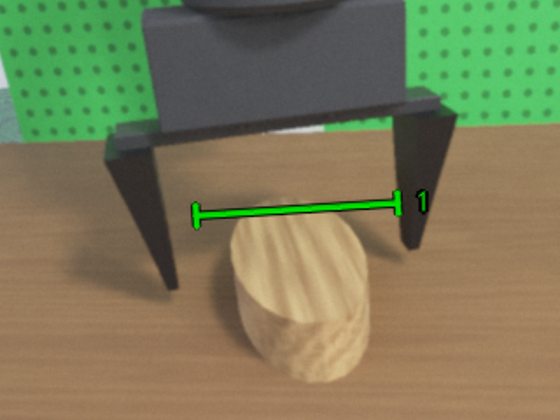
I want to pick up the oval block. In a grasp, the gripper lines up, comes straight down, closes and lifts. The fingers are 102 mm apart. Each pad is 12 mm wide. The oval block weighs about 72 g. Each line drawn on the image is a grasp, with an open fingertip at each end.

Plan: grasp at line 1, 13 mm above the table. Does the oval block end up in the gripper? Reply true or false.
false
